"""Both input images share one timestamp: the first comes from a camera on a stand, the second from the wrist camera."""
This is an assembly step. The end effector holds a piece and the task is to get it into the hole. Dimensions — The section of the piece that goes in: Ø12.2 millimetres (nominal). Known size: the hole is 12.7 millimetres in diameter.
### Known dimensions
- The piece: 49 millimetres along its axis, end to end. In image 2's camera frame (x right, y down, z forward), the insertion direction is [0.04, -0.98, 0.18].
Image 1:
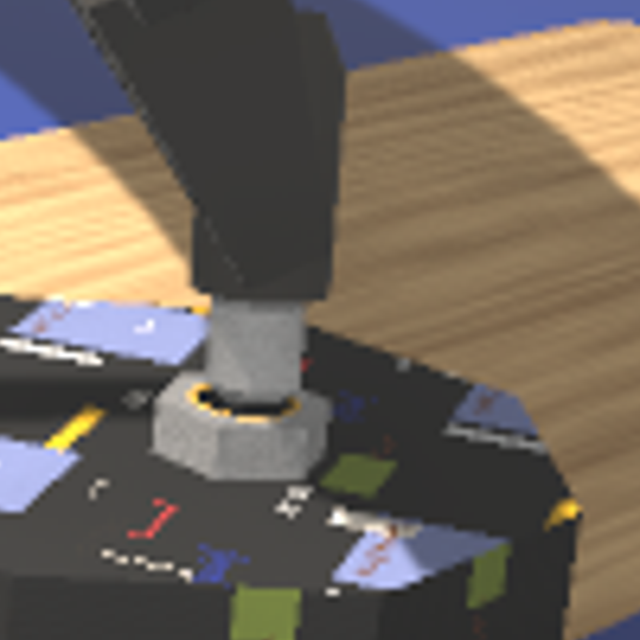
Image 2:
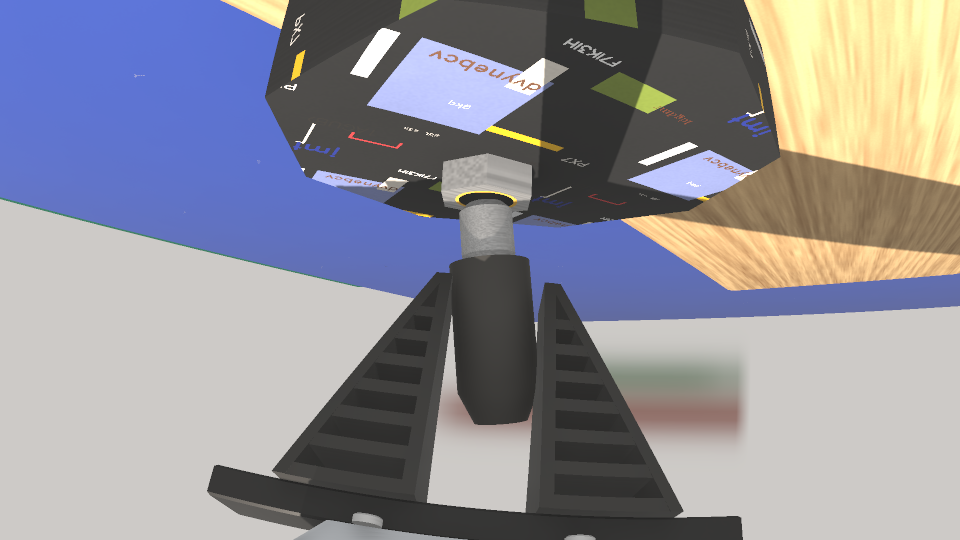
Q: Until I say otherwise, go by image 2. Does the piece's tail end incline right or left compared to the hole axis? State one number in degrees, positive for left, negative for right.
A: -6.6

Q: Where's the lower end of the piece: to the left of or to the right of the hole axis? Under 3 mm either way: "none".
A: none
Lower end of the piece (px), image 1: [251, 396]
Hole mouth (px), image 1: [244, 399]
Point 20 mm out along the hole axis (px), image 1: [261, 251]
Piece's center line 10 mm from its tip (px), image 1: [257, 320]
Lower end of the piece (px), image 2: [484, 204]
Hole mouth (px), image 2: [486, 201]
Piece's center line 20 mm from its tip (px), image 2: [491, 289]
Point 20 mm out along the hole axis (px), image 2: [482, 286]
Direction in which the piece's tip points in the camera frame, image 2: [-0.07, -0.98, 0.18]
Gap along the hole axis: 0.6 mm
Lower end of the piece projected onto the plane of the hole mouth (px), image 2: [485, 202]
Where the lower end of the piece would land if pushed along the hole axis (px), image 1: [251, 400]
